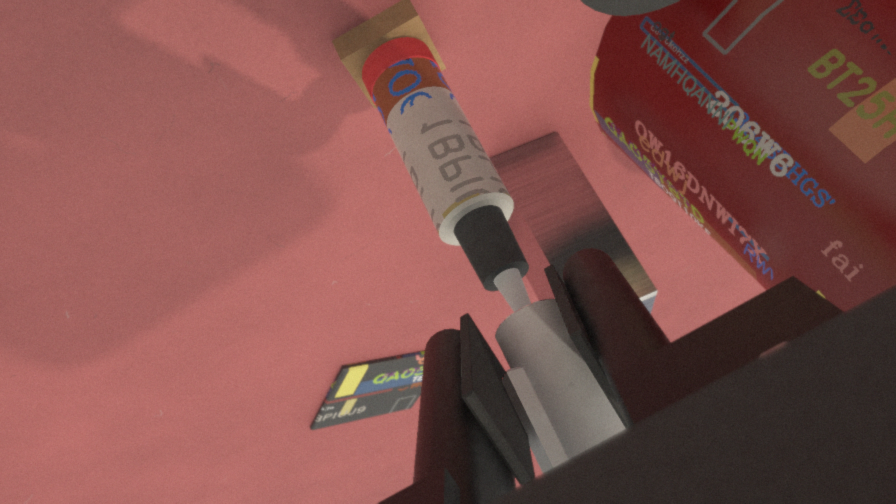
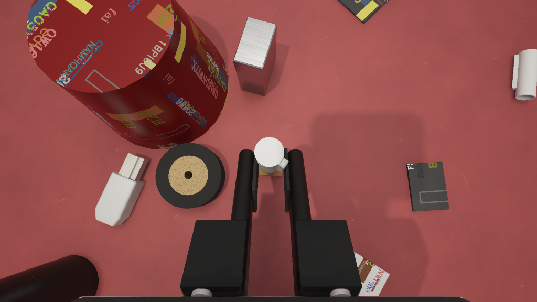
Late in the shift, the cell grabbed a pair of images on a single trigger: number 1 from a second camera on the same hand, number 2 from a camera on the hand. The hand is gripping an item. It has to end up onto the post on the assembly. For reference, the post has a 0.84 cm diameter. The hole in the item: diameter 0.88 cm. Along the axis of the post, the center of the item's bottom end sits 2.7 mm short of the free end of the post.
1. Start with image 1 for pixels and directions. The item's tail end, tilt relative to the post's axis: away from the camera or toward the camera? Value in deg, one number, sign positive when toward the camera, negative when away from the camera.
0
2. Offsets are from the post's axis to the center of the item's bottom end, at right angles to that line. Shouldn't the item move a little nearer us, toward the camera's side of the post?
No
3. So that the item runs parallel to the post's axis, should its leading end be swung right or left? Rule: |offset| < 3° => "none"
none
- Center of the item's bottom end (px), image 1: [529, 319]
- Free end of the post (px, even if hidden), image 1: [526, 315]
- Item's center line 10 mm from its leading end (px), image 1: [561, 381]
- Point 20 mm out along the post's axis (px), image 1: [590, 437]
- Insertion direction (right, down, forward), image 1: [-0.39, -0.78, 0.49]
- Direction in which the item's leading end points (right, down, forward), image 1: [-0.39, -0.78, 0.49]
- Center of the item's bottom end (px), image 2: [269, 161]
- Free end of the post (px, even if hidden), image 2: [270, 153]
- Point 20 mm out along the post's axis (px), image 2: [270, 146]
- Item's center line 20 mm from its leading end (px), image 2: [269, 156]
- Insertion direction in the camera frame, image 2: [0.00, 0.14, 0.99]
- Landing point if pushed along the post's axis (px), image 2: [269, 162]
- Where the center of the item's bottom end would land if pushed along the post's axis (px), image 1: [521, 304]
